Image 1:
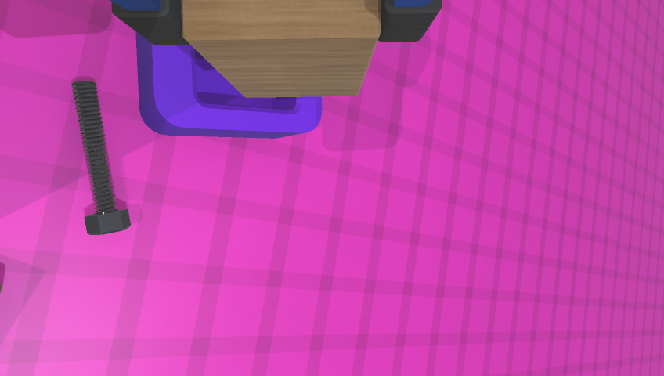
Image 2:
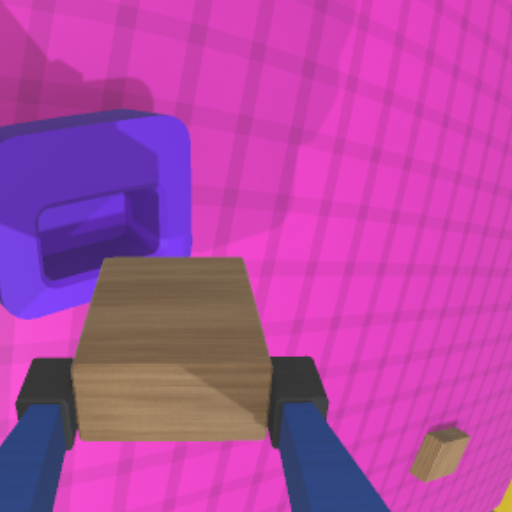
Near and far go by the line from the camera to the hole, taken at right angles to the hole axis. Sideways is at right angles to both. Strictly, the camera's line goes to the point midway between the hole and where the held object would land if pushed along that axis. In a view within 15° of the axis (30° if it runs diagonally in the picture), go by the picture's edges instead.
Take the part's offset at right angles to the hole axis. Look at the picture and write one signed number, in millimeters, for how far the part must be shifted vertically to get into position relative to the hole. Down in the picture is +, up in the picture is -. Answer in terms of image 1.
-4.9 mm

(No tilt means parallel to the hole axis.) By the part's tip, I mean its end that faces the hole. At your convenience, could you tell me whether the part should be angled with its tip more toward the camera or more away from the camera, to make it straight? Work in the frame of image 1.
Toward

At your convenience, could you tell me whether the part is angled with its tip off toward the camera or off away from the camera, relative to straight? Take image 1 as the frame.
Away

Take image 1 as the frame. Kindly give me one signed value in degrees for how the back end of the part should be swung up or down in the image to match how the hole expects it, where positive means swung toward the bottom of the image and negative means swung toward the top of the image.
+16°

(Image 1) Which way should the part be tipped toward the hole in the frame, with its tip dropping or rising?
rising
